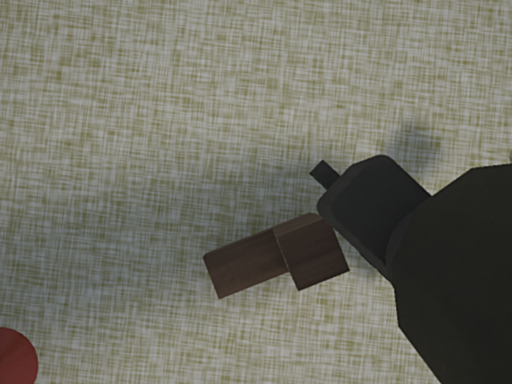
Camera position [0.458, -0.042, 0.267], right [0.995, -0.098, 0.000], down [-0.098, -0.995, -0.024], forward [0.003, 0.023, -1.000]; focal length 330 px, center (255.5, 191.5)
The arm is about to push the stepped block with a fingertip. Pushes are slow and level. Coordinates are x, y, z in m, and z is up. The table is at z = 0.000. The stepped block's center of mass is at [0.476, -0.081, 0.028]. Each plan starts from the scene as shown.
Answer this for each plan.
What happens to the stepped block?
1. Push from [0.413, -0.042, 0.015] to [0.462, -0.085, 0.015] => It slides, and turns counterclockwise by about 25° (seen from above).
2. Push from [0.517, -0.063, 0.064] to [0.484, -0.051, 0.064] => It slides, and turns counterclockwise by about 25° (seen from above).
